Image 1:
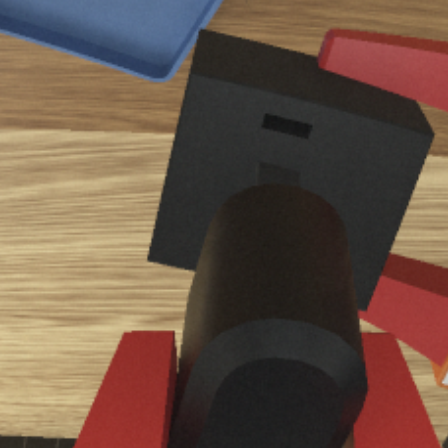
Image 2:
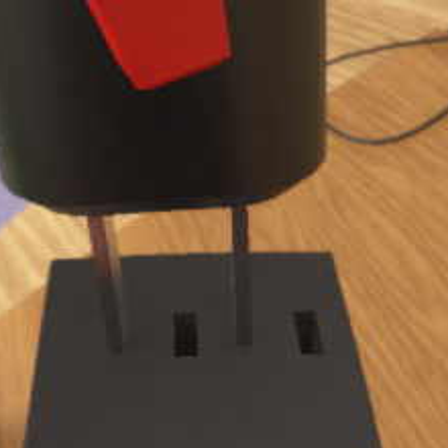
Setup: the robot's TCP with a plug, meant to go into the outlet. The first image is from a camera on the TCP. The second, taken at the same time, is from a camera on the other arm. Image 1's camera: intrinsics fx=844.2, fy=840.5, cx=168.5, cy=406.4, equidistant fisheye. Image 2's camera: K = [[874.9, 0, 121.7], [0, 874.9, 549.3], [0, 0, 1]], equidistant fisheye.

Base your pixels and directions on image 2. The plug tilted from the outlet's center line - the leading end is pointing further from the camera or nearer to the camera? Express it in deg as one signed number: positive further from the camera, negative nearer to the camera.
0
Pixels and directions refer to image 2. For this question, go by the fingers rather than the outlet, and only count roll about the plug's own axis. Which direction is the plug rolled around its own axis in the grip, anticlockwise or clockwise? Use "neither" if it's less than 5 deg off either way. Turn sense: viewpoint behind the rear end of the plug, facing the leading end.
Clockwise
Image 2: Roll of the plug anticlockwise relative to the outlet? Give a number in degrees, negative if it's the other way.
-2
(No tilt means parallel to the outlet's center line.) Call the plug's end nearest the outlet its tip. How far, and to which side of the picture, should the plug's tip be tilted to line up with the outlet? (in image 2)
3° to the left
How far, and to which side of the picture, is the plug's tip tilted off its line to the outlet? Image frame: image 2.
3° to the right
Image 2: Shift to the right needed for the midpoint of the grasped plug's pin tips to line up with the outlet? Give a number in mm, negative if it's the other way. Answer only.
7
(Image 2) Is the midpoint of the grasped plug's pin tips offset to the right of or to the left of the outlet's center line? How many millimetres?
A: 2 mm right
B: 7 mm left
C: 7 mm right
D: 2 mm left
B
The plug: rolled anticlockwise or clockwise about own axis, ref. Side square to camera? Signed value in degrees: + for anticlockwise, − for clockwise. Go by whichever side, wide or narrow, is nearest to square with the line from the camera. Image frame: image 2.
-4
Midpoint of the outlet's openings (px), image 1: (275, 164)
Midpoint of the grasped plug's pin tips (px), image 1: (265, 204)
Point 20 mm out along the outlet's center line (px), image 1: (279, 223)
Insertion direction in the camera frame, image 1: [0.08, -0.63, 0.77]
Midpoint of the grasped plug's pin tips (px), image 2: (181, 331)
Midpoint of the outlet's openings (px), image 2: (247, 332)
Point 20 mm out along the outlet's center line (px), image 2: (251, 160)
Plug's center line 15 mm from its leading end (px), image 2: (168, 205)
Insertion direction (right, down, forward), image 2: [0.07, 0.60, 0.80]
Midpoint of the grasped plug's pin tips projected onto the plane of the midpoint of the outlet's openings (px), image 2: (181, 335)
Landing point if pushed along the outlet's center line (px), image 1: (265, 203)
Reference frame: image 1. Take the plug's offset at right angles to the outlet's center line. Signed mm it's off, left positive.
2 mm
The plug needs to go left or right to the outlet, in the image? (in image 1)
Right
